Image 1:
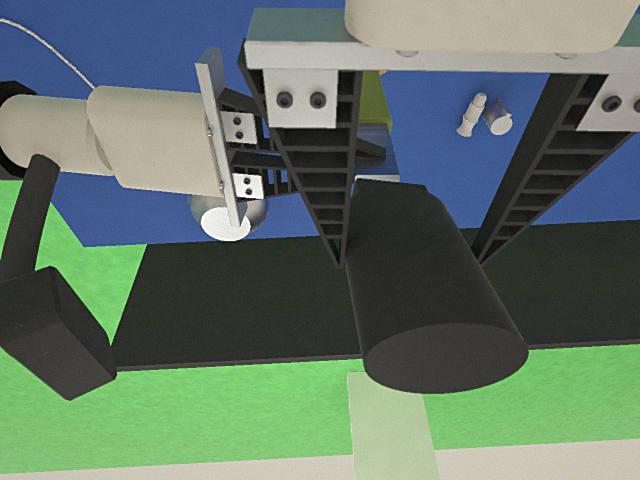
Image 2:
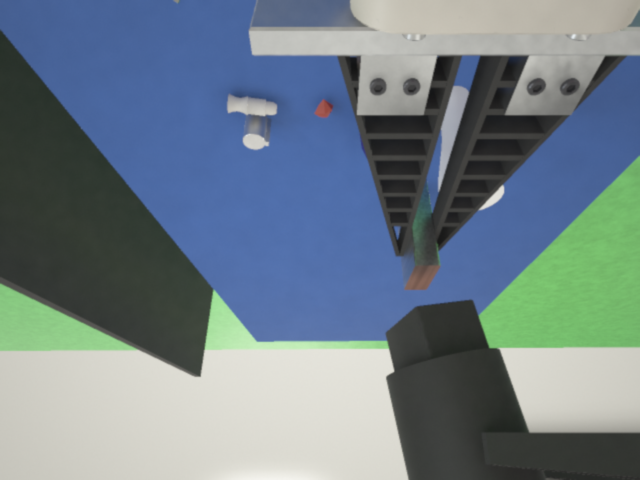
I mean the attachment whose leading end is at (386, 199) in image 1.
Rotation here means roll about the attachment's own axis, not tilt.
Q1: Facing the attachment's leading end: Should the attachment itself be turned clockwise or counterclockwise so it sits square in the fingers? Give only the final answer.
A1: clockwise

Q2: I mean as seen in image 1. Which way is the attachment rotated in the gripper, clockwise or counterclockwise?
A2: clockwise

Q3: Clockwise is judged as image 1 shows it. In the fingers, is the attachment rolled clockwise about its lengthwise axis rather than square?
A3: yes
